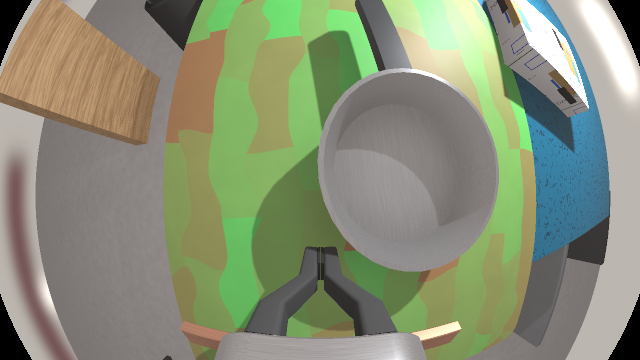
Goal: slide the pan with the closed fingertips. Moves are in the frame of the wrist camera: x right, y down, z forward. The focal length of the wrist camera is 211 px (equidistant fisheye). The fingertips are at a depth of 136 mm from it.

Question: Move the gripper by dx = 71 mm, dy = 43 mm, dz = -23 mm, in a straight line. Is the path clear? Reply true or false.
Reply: true

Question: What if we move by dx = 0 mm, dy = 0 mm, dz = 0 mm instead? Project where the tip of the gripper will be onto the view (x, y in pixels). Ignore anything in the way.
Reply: (320, 255)

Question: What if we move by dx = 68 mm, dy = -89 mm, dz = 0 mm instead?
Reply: (417, 126)

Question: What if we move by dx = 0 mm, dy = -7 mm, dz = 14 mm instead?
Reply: (320, 240)

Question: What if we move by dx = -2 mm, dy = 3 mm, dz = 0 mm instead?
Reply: (318, 260)

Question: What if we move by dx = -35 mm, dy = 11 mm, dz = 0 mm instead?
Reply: (270, 269)
